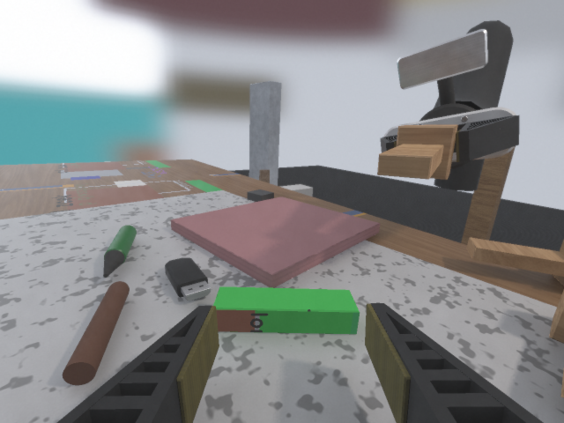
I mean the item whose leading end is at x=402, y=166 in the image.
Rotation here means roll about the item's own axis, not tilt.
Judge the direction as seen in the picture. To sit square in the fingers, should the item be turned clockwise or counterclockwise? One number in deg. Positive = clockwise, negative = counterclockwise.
-10.2

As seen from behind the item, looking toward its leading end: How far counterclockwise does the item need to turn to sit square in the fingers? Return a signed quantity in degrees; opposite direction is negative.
-10.2

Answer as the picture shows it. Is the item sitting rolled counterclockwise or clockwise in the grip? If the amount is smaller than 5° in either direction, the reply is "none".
Clockwise

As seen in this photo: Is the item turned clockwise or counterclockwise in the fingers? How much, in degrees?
Clockwise, 10.2°
